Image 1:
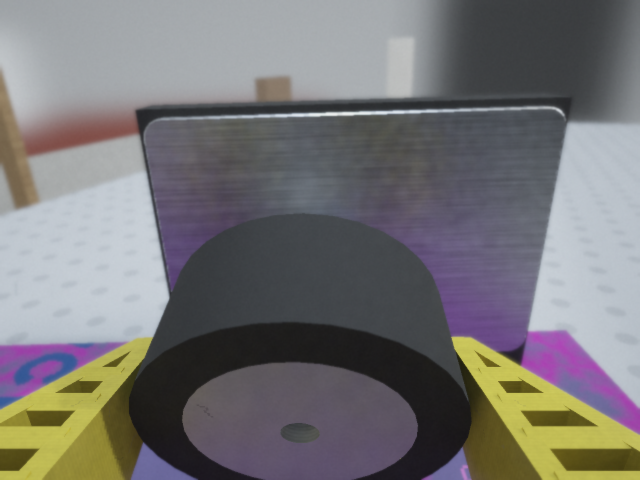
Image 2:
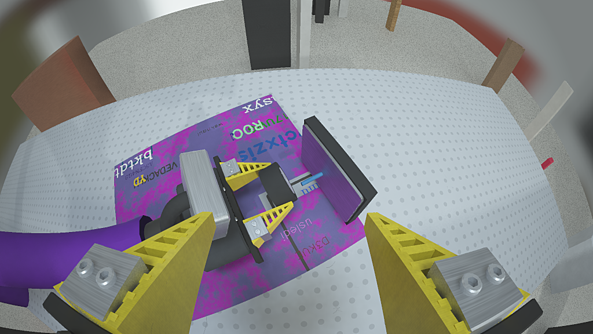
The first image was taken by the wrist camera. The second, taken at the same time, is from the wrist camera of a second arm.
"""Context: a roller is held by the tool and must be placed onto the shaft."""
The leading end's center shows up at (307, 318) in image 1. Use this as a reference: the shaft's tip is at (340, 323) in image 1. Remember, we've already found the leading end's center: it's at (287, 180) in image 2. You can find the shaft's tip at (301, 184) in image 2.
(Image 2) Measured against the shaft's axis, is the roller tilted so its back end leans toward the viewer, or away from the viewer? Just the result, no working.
Away
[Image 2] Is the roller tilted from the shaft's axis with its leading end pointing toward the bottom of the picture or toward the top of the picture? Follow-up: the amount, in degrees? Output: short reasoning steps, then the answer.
Leading end at (287, 180)
20 mm back along its center line: (270, 190)
If it were straight, that would be at (269, 189)
The difference has a component of 1.0 px toward the bottom of the picture
At about 1.0 px/mm, that's 1.0 / 1.0 = 1.0 mm
Its back end leans asin(1.0 / 20) = 3° that way, so its leading end points toward the top of the picture
Answer: 3 degrees up
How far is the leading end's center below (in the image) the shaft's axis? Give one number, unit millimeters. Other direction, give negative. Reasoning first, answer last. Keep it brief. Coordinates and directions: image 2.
Leading end at (287, 180), shaft at (301, 184)
Gap along the axis ≈ 13.6 mm
Pushed straight on, it lands at (298, 174)
Its miss has a component of 9.9 px toward the top of the picture
Scale that way ≈ 0.96 px/mm
Offset = 9.9 / 0.96 = 10.3 mm
Answer: -10.3
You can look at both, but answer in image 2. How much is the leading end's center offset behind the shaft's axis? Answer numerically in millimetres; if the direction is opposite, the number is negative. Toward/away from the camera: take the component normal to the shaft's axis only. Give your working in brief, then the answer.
Image 2: leading end at (287, 180), shaft at (301, 184)
Image 1: leading end at (307, 318), shaft at (340, 323)
Let g be the gap along the axis, d the offset away from image 2's camera, and s the offset downward in image 2
s ≈ -10.3 mm
In image 2 it looks 11.4 mm out along the axis: 0.97 g + 0.25 d + 0.01 s = 11.4
In image 1 it looks -1.6 mm out along the axis: 0.56 g + 0.72 d + 0.42 s = -1.6
Solving: g = 13.6 mm, d = -6.8 mm
Answer: -6.8
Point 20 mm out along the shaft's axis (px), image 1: (350, 390)
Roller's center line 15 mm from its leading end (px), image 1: (302, 398)
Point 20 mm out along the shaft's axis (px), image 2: (285, 192)
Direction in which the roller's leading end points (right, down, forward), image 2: [0.87, -0.50, 0.00]
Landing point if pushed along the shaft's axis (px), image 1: (306, 280)
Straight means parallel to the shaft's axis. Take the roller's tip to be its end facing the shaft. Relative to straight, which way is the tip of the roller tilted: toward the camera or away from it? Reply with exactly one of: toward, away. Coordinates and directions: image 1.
toward
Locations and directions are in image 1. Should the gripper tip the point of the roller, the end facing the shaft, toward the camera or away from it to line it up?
Away from it
